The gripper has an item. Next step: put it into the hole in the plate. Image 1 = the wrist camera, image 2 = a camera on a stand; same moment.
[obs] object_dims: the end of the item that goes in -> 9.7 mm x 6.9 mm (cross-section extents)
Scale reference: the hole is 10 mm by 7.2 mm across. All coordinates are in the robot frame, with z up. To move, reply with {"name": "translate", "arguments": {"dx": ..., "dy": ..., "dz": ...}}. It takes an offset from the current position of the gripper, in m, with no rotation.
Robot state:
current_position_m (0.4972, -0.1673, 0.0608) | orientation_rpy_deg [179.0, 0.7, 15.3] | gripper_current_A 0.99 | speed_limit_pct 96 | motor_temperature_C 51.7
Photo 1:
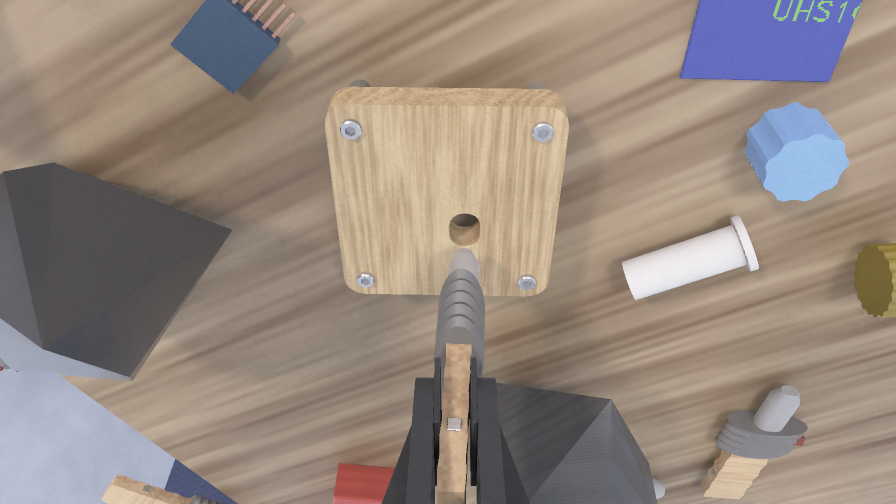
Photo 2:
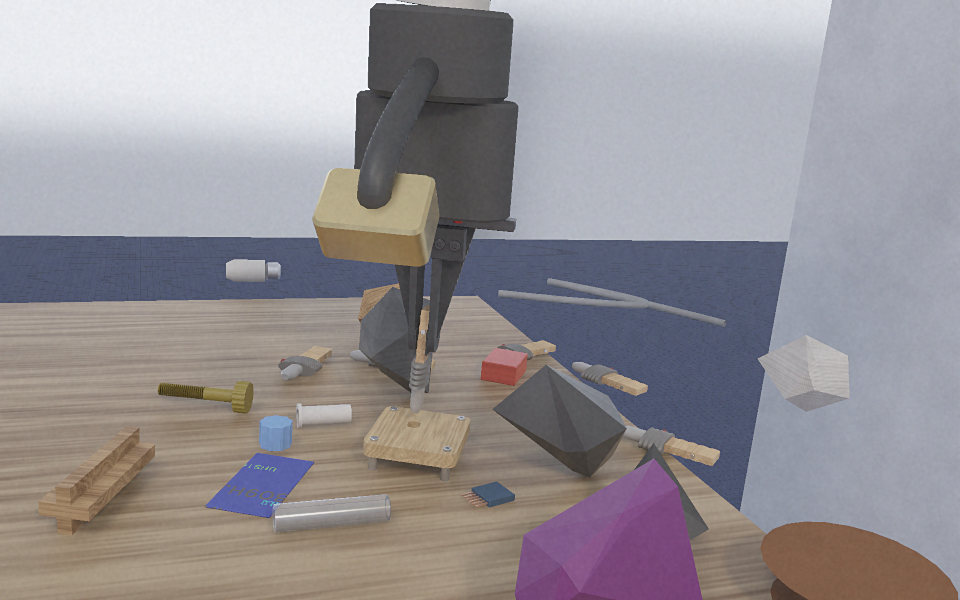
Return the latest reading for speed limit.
96%

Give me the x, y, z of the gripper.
(0.4972, -0.1673, 0.0608)

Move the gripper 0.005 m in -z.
{"name": "translate", "arguments": {"dx": 0.0000, "dy": 0.0000, "dz": -0.0050}}

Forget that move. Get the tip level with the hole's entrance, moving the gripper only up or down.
{"name": "translate", "arguments": {"dx": 0.0000, "dy": 0.0000, "dz": -0.0069}}
